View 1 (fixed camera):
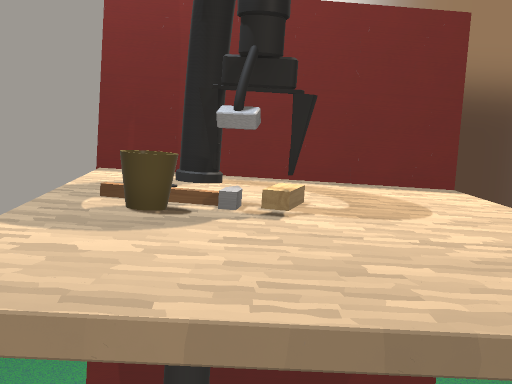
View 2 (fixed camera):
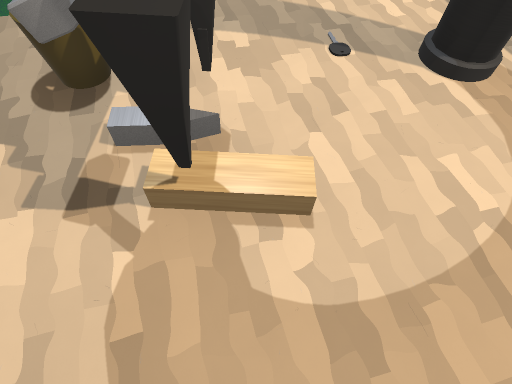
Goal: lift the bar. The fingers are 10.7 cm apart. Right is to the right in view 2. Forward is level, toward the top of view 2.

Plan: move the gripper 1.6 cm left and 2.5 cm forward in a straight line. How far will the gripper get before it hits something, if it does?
All the way
